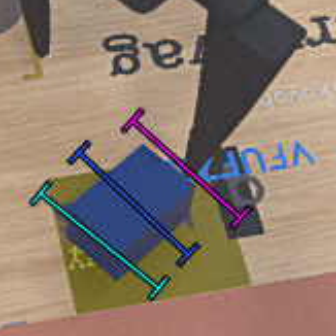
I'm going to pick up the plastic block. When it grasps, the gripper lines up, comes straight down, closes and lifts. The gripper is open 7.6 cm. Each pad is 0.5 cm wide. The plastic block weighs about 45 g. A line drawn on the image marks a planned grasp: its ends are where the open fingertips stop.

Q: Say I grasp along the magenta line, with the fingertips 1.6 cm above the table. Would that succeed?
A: No.
